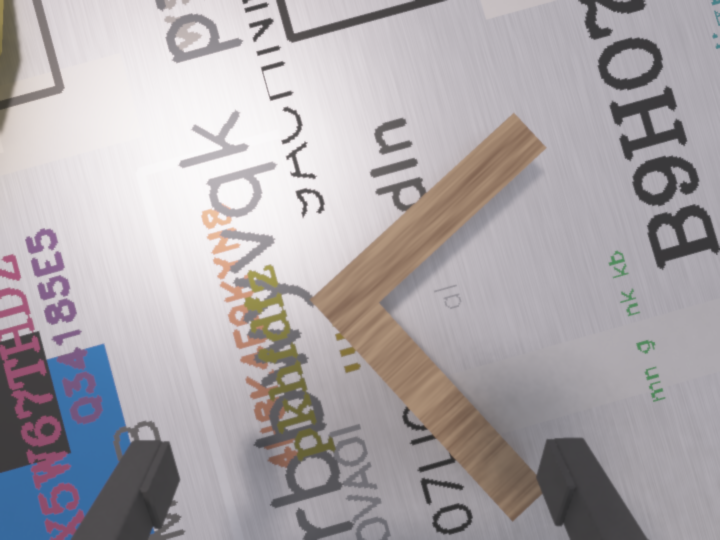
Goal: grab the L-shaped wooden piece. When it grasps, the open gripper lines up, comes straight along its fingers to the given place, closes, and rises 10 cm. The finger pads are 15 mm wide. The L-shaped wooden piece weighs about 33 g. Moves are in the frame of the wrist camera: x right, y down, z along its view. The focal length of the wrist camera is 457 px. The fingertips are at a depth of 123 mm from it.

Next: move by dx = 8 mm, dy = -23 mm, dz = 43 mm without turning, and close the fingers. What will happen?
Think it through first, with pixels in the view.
Open fingertips: (246, 346) and (516, 345)
Their height above the table: 10 mm
Way in: clear.
The fingers overlap it by 13 mm from their tips.
Width at the pads: 38 mm
Once gripped, the pads press on it head-on.
Weight: about 33 g
Center of mass: (432, 309)
The pads can hold that.
Answer: It's held firmly, and lifts cleanly.

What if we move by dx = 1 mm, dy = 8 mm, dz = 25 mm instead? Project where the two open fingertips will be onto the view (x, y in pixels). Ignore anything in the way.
(209, 453) and (512, 451)
